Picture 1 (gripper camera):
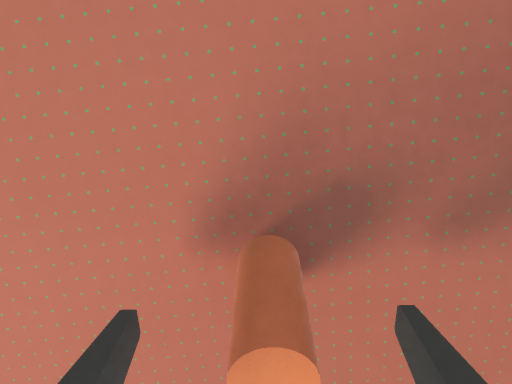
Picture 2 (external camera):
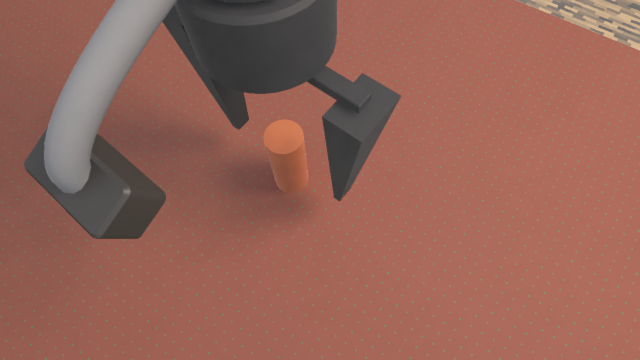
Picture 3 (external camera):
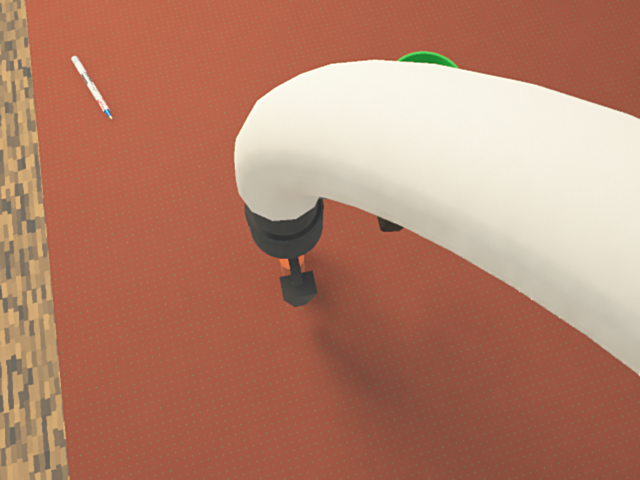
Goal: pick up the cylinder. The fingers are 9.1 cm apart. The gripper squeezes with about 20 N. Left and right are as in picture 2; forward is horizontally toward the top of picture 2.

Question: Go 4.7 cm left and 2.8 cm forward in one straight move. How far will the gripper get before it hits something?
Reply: About 3.4 cm
